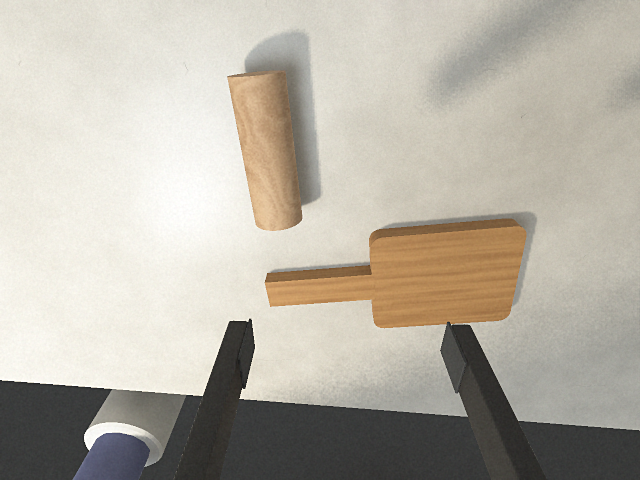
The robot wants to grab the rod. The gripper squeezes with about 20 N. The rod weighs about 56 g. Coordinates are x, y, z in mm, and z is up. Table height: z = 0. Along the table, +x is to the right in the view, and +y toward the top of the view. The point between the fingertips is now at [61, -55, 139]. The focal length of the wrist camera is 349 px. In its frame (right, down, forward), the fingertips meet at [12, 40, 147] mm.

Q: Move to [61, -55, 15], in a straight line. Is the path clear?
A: No.

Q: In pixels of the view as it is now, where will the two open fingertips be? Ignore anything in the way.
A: [284, 209] and [394, 211]

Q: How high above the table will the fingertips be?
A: 15 mm
